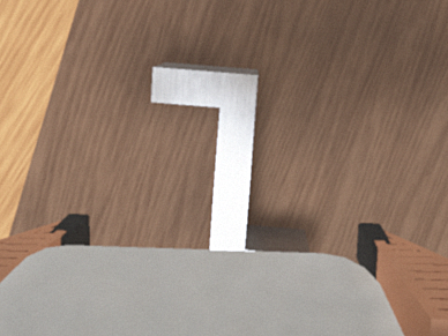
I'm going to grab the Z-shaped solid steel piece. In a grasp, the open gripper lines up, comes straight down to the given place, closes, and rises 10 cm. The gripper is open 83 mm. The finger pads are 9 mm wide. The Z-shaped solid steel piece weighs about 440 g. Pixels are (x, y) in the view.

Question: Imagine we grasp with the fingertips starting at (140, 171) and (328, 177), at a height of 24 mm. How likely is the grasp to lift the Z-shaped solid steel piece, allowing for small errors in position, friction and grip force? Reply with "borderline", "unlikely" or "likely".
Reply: borderline
